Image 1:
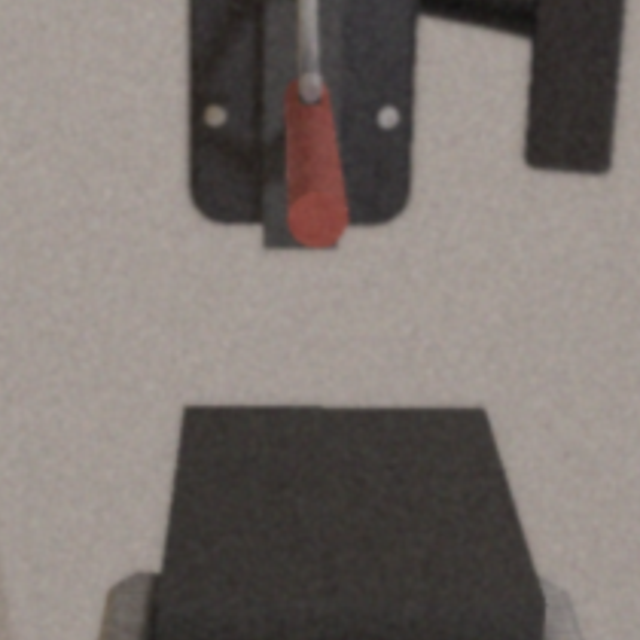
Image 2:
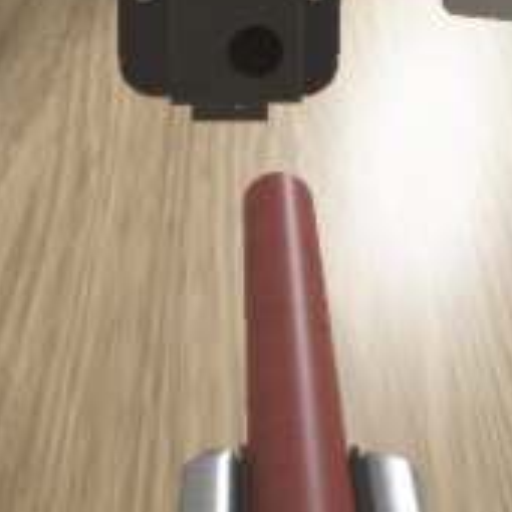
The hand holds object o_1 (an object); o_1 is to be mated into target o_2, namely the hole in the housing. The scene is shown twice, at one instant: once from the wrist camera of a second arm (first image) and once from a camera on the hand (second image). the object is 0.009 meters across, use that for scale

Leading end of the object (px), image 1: (318, 219)
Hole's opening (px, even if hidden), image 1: (296, 480)
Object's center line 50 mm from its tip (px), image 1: (309, 124)
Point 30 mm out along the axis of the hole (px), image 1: (292, 330)
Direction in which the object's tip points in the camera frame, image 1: [0.00, 0.24, -0.97]
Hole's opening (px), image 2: (255, 52)
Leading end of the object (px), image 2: (278, 204)
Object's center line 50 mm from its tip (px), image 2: (300, 487)
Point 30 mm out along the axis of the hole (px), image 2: (264, 120)
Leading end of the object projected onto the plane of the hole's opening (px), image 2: (254, 29)
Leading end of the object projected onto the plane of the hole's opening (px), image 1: (340, 483)

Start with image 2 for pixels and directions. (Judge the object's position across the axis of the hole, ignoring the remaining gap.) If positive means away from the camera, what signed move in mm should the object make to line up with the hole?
+4.3 mm

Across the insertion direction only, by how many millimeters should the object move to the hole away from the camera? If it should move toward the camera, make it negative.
+4.3 mm

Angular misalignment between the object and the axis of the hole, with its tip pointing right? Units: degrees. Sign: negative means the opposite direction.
2

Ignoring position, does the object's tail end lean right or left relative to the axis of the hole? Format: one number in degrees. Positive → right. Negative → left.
-2
